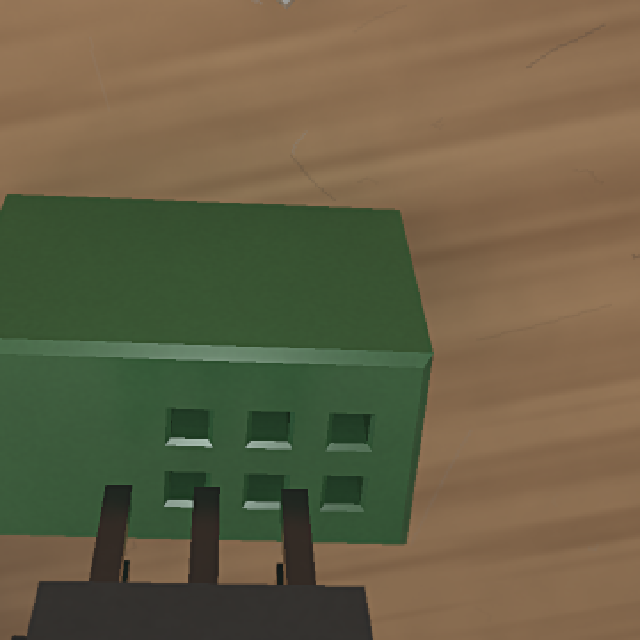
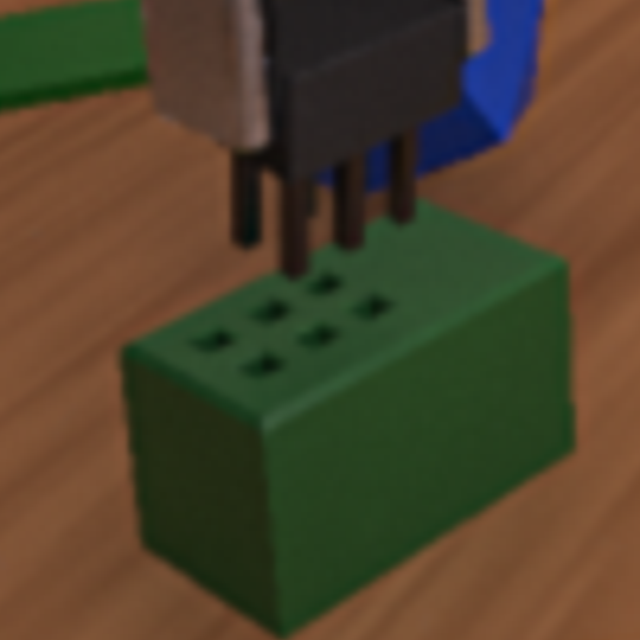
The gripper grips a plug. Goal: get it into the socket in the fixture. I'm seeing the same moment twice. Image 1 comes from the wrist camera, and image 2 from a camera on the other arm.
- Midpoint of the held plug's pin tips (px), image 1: (204, 535)
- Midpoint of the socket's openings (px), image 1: (268, 461)
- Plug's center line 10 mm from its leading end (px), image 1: (201, 623)
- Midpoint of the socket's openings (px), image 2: (292, 322)
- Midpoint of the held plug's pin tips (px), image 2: (324, 230)
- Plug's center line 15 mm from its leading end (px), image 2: (325, 113)
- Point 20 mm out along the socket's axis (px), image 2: (278, 158)
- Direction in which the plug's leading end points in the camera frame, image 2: [-0.03, 0.91, 0.41]
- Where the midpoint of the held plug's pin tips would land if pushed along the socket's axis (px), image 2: (329, 300)
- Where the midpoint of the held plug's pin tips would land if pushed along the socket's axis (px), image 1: (208, 462)
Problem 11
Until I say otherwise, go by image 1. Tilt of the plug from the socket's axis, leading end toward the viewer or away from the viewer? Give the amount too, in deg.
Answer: 7.3° away
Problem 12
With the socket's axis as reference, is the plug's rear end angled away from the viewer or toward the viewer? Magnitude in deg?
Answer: 7.3° toward
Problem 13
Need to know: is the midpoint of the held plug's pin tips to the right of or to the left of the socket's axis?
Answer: Left
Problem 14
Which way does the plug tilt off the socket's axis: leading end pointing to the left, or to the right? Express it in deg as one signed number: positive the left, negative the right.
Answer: 0.8
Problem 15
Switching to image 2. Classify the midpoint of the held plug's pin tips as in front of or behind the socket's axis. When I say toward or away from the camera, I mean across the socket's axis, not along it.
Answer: Behind
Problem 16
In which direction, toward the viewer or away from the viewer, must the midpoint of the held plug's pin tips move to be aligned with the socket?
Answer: Toward
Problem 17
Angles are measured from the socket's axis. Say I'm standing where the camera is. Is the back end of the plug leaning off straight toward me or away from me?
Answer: Toward
